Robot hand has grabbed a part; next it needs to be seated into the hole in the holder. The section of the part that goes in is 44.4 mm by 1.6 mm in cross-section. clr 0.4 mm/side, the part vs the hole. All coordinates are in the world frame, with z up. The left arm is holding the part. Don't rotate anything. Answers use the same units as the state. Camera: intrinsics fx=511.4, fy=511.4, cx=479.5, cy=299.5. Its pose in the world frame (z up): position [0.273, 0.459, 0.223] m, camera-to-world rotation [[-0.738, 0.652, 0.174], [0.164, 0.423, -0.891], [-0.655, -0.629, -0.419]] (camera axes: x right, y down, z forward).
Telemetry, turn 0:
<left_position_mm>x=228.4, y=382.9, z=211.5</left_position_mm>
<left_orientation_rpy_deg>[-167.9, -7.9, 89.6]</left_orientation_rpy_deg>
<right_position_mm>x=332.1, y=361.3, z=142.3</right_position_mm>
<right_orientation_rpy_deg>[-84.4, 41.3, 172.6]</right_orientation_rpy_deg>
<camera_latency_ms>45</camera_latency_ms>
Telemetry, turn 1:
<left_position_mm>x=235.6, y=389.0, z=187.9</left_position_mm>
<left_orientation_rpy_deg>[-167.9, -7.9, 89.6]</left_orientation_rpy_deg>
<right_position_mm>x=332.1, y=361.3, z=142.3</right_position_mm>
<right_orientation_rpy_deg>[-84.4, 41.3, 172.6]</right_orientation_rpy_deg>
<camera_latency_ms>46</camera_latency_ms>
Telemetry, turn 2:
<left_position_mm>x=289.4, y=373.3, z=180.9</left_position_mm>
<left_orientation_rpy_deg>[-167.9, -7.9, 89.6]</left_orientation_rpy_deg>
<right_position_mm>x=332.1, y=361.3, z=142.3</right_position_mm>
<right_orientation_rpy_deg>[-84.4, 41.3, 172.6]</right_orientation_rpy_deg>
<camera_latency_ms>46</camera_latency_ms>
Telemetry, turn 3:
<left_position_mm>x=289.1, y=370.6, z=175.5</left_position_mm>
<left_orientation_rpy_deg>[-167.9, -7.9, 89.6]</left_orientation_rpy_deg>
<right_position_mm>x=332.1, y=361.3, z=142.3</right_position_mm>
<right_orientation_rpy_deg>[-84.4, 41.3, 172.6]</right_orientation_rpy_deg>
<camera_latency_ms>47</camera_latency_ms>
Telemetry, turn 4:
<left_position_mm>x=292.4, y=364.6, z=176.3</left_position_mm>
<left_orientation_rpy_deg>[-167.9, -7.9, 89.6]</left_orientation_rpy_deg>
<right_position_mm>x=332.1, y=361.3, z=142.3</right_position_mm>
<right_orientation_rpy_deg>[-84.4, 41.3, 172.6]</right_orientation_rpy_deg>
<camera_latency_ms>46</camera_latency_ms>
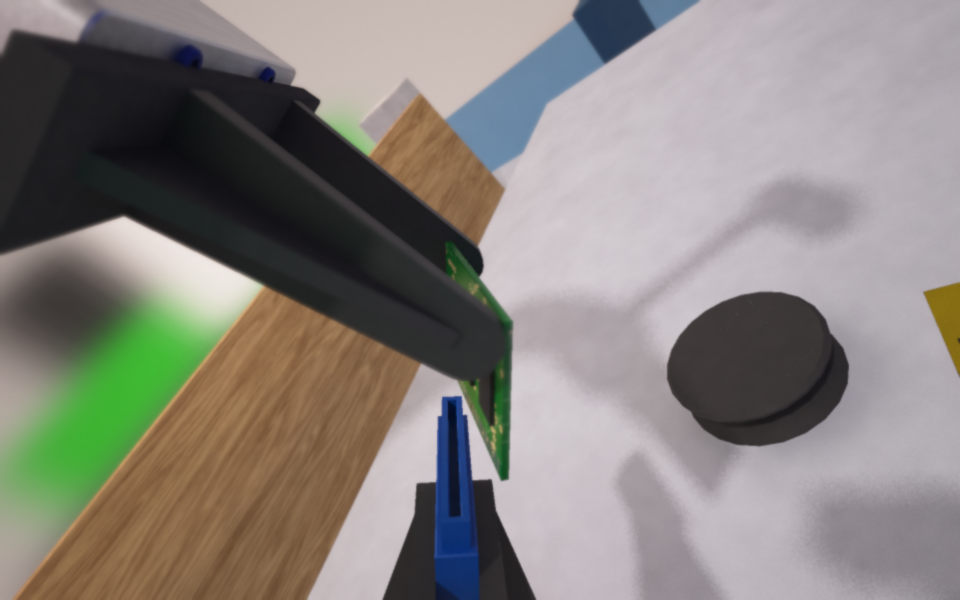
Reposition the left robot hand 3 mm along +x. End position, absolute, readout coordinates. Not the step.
x=295.4, y=364.6, z=176.3
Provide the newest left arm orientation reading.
[-167.9, -7.9, 89.6]
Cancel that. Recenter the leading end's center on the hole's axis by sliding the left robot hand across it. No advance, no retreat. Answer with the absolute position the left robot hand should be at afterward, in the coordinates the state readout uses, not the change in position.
x=296.1, y=360.0, z=179.0
